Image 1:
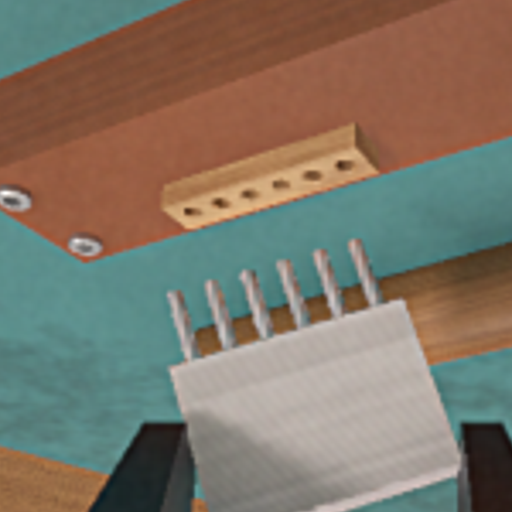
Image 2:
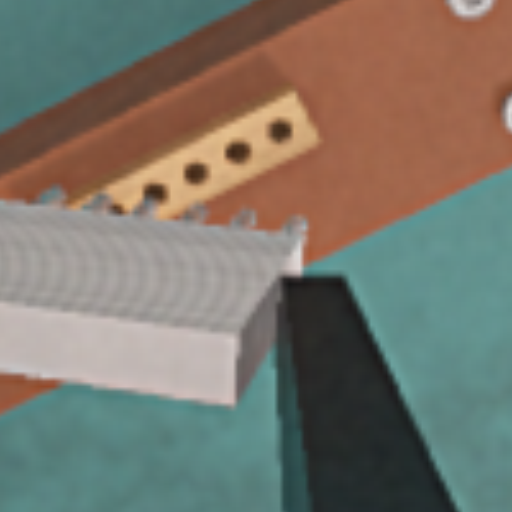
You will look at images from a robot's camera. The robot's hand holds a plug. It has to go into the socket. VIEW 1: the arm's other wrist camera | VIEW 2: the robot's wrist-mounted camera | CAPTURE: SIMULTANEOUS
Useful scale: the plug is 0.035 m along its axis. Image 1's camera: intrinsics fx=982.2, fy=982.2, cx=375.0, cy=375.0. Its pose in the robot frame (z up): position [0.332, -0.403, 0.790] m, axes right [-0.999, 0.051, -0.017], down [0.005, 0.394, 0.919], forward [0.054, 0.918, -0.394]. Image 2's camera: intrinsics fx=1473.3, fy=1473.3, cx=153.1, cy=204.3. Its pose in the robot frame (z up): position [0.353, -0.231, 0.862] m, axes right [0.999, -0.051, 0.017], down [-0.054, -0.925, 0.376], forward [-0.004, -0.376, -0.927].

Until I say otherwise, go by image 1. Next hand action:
Tilt the plug's rear end 19° to the left, pivoting on its leading end. Twist it 28° anticlockwise, as seen from its rear end. Move the plug 0.7 mm to the left and 1.6 mm toward the viewer. Then guide it straight in.
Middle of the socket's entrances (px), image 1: (266, 191)
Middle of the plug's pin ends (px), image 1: (265, 267)
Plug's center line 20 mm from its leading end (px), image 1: (308, 400)
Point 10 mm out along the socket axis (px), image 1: (261, 253)
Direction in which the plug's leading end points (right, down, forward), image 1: [-0.31, -0.89, 0.33]
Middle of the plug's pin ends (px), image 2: (174, 209)
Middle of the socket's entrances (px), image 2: (175, 184)
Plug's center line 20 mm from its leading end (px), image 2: (106, 279)
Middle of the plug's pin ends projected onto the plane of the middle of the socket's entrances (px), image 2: (171, 169)
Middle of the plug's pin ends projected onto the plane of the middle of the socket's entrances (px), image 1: (270, 198)
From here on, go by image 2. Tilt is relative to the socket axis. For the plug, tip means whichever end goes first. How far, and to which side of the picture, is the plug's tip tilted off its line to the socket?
19° to the right
